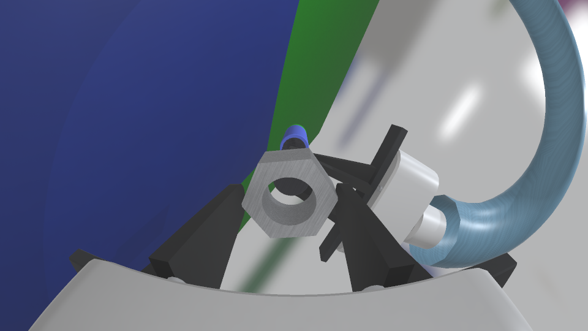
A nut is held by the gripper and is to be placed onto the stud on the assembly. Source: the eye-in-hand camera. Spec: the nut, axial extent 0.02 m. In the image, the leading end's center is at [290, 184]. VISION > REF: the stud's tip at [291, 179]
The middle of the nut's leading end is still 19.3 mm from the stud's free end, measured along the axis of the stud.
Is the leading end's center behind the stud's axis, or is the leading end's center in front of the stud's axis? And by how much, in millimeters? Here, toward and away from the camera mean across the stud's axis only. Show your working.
Leading end at [290, 184], stud at [291, 179]
Gap along the axis ≈ 19.3 mm
Pushed straight on, it lands at [291, 172]
Its miss has a component of 7.2 px toward the viewer
Scale that way ≈ 1.51 px/mm
Offset = 7.2 / 1.51 = 4.8 mm
So: in front, 4.8 mm
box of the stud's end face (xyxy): [273, 163, 308, 195]
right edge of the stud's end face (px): [308, 181]
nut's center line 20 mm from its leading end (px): [289, 202]
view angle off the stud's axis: 22°
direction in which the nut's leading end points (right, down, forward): [0.02, -0.31, 0.95]
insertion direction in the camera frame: [0.03, -0.30, 0.95]
